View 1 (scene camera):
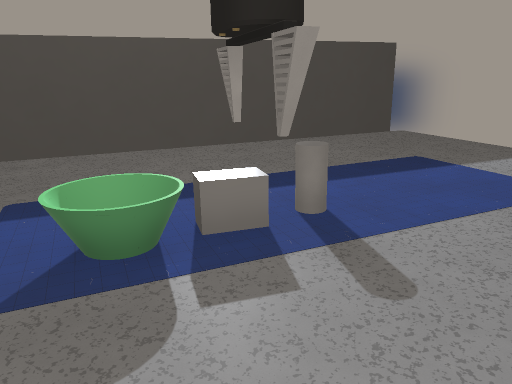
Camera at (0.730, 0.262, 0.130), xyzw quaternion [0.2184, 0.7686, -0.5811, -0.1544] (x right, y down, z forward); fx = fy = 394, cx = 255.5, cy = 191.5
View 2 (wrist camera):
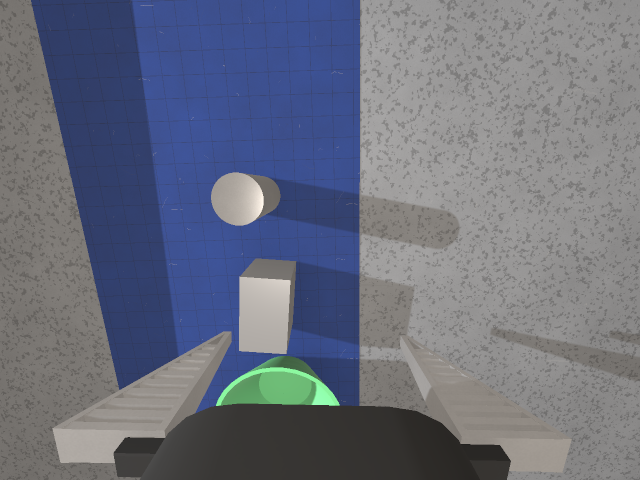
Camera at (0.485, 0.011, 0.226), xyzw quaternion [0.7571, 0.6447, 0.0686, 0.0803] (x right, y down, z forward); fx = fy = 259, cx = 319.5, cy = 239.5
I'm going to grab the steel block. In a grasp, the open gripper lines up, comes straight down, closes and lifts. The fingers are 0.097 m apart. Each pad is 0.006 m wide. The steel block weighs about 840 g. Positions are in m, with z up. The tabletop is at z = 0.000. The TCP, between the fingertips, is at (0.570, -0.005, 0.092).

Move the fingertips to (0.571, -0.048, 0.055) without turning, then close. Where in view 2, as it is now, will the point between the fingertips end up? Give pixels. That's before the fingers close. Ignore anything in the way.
(257, 317)

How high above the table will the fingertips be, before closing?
0.055 m

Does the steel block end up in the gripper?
No.
